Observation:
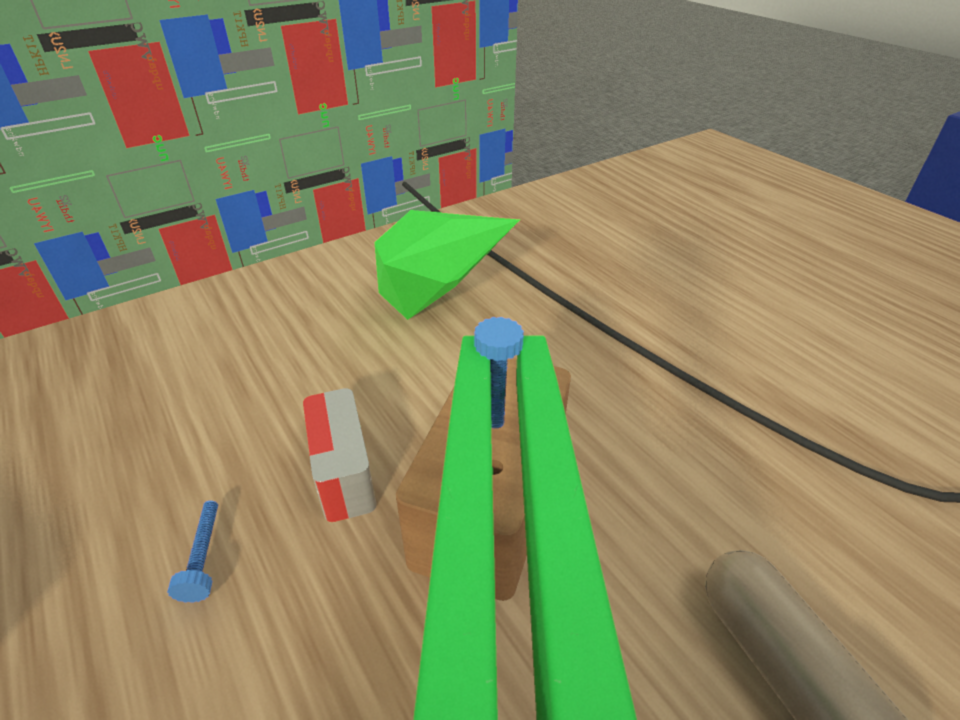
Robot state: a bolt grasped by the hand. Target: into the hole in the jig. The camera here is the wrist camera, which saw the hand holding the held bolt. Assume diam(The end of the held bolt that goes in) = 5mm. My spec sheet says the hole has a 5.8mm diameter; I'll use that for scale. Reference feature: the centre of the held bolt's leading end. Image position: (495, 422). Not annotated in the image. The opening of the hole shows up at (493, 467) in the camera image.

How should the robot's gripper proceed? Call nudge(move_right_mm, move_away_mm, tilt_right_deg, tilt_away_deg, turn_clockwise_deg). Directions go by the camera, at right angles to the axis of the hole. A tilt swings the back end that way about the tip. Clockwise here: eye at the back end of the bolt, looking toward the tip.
nudge(-0.2, 0.2, -1, 0, 0)
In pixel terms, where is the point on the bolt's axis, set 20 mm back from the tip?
(497, 369)
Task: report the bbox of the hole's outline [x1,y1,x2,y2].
[484, 459, 503, 474]
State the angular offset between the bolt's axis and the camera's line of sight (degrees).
43°
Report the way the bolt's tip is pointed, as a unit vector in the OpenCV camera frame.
[-0.01, 0.75, 0.66]
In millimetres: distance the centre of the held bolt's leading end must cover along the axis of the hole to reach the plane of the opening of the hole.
19.8 mm
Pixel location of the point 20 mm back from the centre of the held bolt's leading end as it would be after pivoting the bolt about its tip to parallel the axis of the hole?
(496, 369)
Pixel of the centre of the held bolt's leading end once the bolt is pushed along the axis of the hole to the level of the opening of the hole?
(494, 467)
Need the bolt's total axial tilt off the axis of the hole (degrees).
1°
